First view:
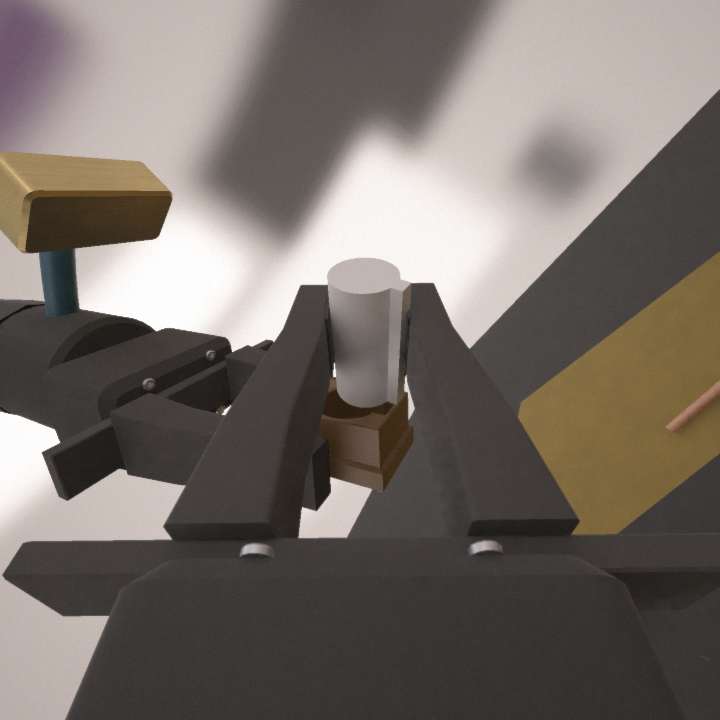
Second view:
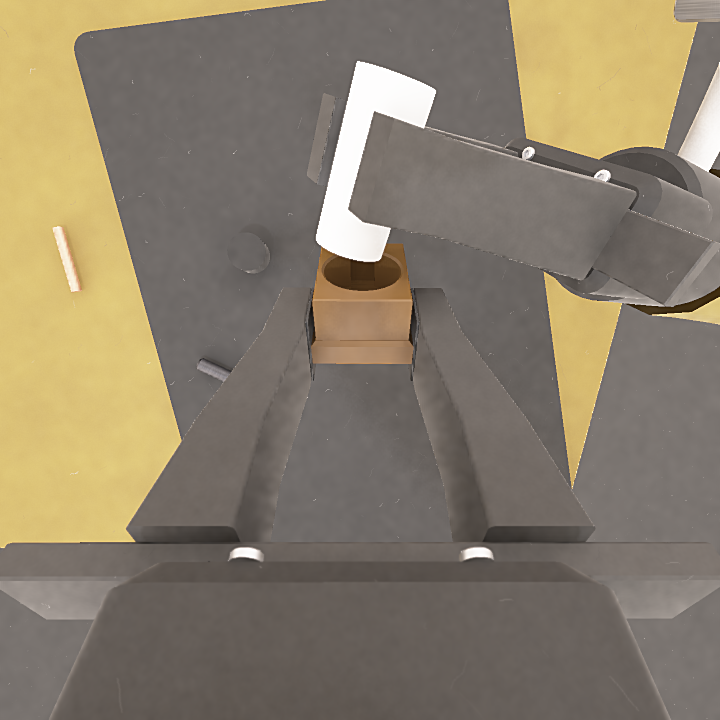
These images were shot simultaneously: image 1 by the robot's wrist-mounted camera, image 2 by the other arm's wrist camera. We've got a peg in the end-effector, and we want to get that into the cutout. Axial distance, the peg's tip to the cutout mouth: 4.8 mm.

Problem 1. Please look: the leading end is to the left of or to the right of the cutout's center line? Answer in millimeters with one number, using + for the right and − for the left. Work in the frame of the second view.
-4.1

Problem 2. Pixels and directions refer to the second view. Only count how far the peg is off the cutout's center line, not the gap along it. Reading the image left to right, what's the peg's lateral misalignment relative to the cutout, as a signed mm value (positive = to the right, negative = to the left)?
-4.1 mm

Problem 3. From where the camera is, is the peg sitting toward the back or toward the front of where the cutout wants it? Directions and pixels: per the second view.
back

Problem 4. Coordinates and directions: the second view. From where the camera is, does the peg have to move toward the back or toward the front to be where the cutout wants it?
front

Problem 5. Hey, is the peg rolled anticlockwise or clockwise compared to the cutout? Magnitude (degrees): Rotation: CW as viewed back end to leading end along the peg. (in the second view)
6.3° clockwise

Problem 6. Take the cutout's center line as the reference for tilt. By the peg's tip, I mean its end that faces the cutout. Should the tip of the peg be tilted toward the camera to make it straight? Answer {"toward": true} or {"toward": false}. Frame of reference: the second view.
{"toward": false}

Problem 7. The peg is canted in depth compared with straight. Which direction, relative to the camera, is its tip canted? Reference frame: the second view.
Toward the camera

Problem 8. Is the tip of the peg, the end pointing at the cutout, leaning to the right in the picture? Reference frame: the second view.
No

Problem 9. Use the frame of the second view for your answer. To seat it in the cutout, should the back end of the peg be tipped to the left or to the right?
left

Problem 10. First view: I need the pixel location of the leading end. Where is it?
(366, 385)

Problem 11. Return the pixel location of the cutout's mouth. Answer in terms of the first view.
(349, 400)

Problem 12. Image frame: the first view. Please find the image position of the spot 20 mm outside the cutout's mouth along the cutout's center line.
(346, 349)

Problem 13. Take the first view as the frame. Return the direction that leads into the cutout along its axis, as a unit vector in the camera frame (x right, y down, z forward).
[0.05, 0.93, 0.36]

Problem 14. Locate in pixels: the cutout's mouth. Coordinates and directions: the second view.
(362, 268)

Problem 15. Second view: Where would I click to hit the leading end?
(349, 246)

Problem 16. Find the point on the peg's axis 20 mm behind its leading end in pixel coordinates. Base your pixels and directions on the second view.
(367, 180)

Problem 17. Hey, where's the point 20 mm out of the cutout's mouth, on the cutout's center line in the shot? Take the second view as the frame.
(362, 204)

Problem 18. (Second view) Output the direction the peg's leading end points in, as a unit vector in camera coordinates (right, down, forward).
[-0.29, 0.81, 0.51]

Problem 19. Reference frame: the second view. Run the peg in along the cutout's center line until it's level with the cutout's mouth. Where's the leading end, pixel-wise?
(349, 260)

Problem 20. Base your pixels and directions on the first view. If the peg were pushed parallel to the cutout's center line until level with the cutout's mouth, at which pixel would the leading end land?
(366, 397)
